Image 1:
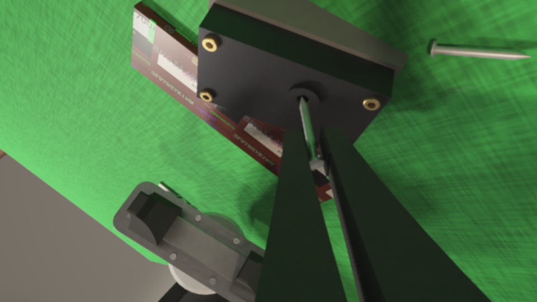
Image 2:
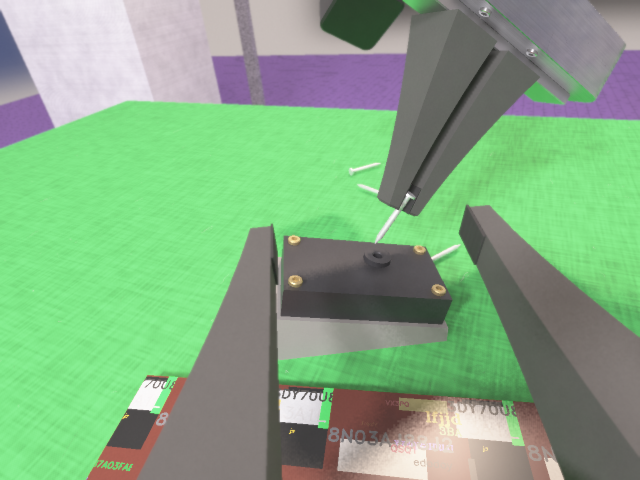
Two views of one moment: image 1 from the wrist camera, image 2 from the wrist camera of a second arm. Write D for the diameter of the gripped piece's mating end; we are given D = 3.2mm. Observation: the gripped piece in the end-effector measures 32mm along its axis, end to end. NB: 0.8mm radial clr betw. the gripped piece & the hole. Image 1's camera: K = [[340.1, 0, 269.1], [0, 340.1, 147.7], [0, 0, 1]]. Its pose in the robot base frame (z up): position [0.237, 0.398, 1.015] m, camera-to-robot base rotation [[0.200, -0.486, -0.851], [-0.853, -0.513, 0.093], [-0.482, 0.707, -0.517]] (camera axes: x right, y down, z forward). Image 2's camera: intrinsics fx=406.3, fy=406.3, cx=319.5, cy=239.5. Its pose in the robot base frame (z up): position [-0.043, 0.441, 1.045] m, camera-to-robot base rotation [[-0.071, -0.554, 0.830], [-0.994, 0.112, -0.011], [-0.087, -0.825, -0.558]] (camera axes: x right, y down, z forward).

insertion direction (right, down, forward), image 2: [-0.14, 0.83, 0.54]
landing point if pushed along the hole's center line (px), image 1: (303, 91)
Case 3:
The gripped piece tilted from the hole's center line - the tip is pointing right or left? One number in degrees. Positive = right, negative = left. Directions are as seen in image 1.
-21.7
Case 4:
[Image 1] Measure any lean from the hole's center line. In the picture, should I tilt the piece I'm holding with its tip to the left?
No
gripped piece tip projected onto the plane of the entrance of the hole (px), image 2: (373, 248)
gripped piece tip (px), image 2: (374, 243)
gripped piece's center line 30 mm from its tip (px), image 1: (314, 159)
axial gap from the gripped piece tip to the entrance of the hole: 3.4 mm
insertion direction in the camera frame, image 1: [0.28, -0.80, 0.52]
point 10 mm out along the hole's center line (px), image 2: (382, 239)
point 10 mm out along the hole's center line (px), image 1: (297, 117)
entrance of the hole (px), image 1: (302, 100)
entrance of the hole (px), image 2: (377, 255)
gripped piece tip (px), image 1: (301, 97)
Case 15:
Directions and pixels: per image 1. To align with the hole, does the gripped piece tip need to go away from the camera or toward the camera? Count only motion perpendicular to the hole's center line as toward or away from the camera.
away
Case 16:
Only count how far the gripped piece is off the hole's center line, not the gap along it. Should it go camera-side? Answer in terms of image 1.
No.
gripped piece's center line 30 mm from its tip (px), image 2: (407, 196)
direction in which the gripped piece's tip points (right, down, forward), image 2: [-0.49, 0.78, 0.40]
